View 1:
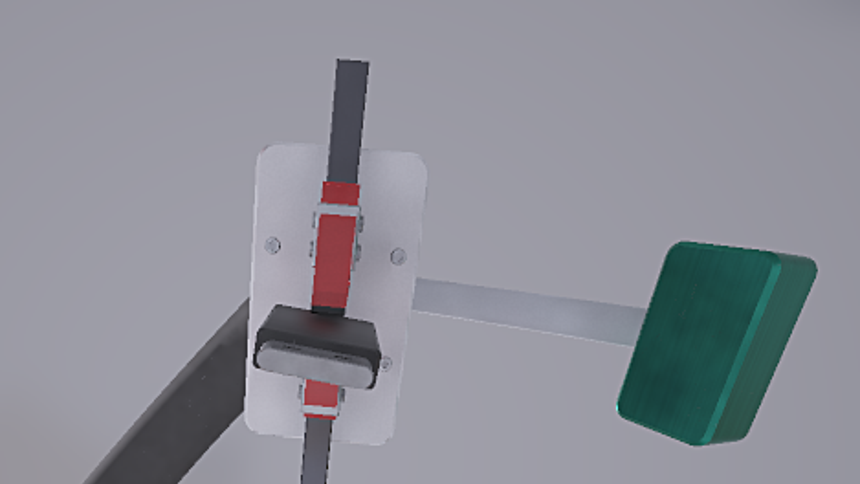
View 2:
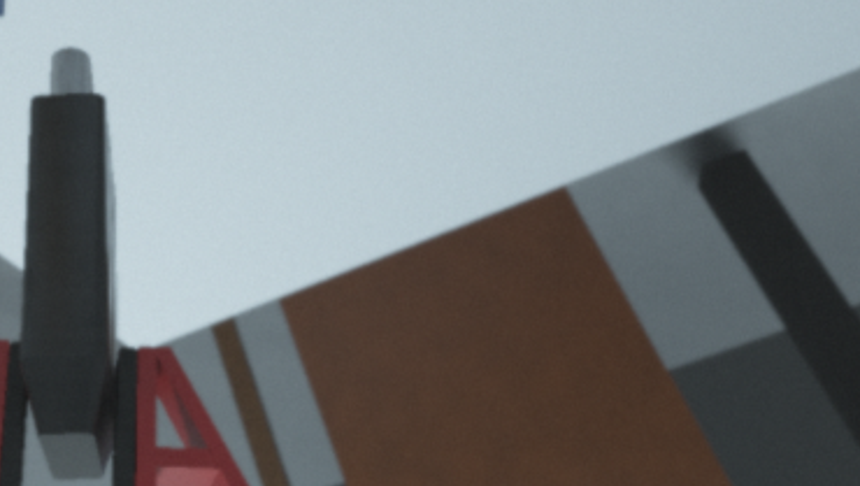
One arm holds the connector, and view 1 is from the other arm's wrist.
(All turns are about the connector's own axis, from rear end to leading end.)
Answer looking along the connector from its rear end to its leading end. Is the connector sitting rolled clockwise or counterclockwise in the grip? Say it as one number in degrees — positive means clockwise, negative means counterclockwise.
-6
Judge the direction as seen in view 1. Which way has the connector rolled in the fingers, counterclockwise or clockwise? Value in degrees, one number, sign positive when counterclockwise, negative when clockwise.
-6
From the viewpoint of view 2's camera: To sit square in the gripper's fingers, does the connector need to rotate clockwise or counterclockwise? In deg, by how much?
clockwise, 6 degrees
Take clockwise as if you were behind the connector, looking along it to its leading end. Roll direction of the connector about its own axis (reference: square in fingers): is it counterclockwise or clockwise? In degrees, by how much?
counterclockwise, 6 degrees
